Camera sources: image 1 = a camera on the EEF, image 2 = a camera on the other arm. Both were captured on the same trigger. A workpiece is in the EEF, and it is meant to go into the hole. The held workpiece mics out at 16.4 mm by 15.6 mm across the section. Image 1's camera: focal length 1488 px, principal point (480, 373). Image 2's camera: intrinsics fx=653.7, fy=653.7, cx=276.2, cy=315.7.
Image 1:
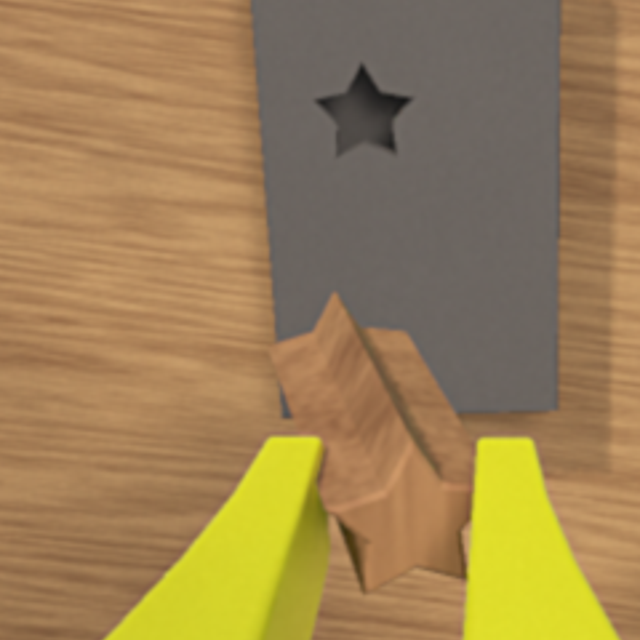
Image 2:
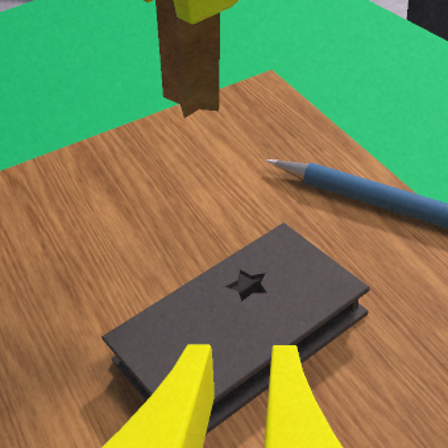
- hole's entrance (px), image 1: (364, 115)
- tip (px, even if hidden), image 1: (337, 358)
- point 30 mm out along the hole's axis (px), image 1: (356, 163)
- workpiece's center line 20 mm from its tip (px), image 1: (369, 427)
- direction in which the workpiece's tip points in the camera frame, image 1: [-0.25, -0.37, 0.89]
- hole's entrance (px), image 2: (247, 284)
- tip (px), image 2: (194, 99)
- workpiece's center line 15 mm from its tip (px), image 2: (192, 54)
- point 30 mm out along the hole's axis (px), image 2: (239, 227)
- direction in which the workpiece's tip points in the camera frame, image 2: [-0.09, 0.50, 0.86]
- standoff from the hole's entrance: 84.8 mm
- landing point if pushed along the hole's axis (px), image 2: (230, 295)
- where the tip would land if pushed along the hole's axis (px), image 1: (366, 165)

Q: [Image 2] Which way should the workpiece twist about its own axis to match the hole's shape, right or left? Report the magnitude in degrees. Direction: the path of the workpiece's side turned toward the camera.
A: 0°

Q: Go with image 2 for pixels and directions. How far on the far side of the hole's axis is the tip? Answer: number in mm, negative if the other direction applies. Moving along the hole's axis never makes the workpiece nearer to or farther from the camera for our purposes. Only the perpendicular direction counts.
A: -4.3

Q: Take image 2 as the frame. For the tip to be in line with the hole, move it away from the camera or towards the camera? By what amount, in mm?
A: 4.3 mm away

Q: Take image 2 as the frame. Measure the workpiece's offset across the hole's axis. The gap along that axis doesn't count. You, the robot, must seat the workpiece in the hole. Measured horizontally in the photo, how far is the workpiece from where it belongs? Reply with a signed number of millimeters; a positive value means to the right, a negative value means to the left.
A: -7.4 mm

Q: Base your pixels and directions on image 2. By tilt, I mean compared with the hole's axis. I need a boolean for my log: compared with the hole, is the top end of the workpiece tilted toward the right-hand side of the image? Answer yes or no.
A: yes

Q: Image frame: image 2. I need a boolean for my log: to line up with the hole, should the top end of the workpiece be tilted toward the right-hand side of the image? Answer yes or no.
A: no

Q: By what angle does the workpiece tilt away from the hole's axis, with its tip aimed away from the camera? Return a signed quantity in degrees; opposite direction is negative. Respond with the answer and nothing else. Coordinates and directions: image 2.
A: +11
